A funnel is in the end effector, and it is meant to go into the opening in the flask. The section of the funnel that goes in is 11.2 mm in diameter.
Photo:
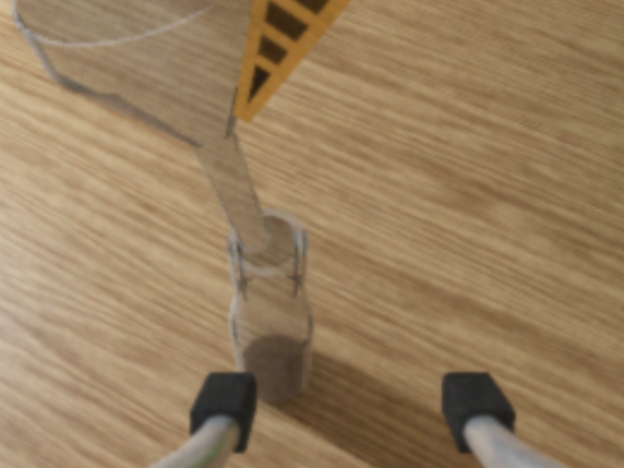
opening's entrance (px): (267, 241)
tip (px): (255, 240)
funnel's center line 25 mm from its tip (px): (228, 175)
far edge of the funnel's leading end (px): (254, 228)
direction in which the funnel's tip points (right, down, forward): [0.18, 0.57, 0.80]
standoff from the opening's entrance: 2.9 mm
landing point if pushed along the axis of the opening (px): (255, 246)

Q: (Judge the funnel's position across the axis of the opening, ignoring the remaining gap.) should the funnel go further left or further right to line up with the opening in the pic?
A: further right

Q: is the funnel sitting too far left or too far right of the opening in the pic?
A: too far left

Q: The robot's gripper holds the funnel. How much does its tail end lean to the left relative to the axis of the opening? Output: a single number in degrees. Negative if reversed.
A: 12

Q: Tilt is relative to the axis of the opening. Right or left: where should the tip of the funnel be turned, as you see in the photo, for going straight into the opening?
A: left

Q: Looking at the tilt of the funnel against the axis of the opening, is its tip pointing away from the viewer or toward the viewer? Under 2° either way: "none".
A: toward

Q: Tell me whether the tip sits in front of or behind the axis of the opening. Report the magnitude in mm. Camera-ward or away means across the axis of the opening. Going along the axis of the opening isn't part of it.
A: 1.5 mm in front

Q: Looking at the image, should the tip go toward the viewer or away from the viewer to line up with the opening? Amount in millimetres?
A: 1.5 mm away
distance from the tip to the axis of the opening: 3.6 mm
